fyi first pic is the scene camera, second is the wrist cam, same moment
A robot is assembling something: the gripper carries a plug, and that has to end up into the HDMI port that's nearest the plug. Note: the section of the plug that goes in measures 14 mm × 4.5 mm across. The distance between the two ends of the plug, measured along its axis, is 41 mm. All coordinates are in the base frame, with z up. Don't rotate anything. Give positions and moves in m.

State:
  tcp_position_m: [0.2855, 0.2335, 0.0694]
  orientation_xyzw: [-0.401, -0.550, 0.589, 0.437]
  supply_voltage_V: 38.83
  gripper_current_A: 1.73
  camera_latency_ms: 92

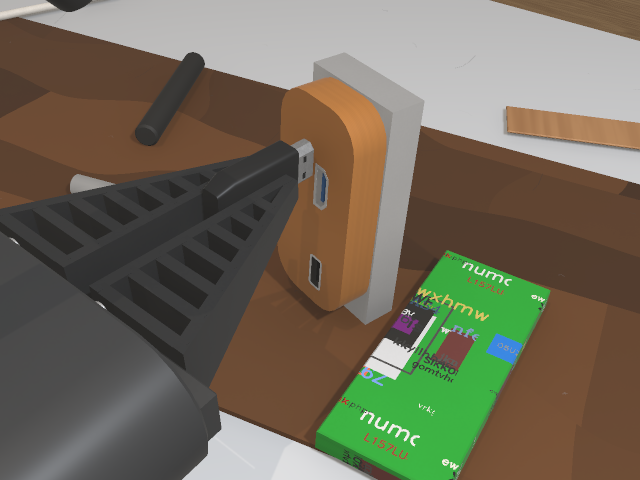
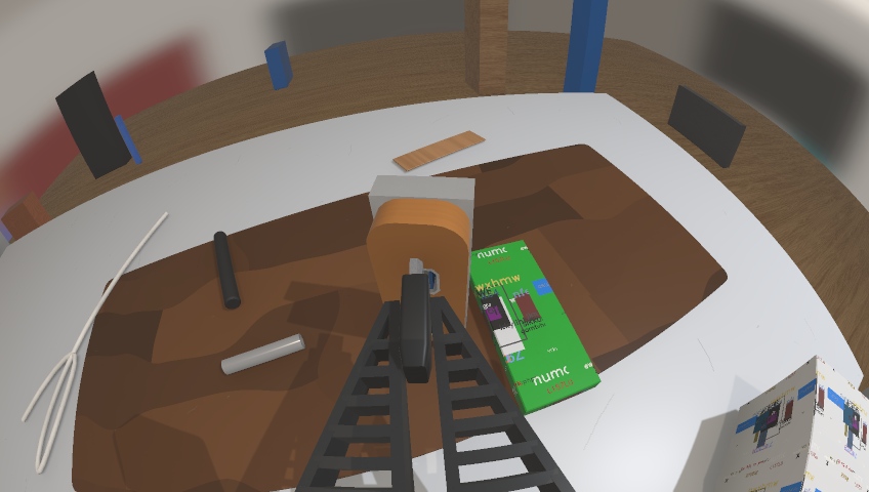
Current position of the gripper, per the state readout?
[0.2855, 0.2335, 0.0694]
